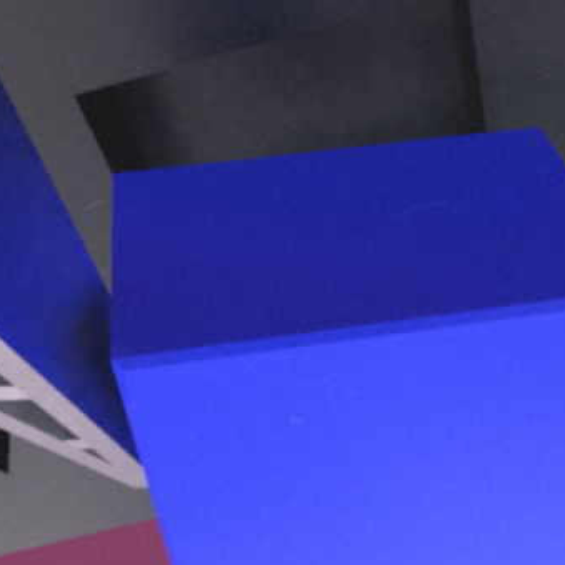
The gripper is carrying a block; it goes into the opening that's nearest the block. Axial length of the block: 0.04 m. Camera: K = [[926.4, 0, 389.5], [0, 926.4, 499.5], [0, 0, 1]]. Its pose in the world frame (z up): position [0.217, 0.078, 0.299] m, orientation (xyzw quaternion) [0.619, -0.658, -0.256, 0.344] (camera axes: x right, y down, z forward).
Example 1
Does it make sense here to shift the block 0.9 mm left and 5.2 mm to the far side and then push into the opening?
No. That move goes the wrong way. Swing the block's tail end 4° left and 3° to the far side, pivoting on its leading end. Twist it 11° counterclockwise, as seen from its tail end. Move the block 0.9 mm left and 5.2 mm to the near side. Then guide it straight in.
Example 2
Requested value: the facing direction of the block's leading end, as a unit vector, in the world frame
[-0.07, 0.06, -1.00]
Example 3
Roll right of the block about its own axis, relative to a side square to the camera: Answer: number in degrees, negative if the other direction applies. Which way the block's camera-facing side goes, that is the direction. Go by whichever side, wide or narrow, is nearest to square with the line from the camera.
+10
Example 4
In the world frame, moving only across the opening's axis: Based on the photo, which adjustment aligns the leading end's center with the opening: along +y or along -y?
+y
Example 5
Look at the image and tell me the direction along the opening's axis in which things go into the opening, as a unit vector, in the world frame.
[0.00, 0.00, -1.00]
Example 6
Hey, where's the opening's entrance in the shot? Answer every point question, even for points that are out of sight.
(320, 214)
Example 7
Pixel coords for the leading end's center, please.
(342, 323)
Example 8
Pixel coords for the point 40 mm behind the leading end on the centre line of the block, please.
(395, 512)
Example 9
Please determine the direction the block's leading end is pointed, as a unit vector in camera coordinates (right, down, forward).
[-0.20, -0.71, 0.68]
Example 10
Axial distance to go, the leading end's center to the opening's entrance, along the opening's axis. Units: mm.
21.6 mm
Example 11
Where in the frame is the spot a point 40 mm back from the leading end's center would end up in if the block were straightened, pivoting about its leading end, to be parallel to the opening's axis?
(375, 529)
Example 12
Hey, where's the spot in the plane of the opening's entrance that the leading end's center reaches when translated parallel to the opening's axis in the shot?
(329, 240)
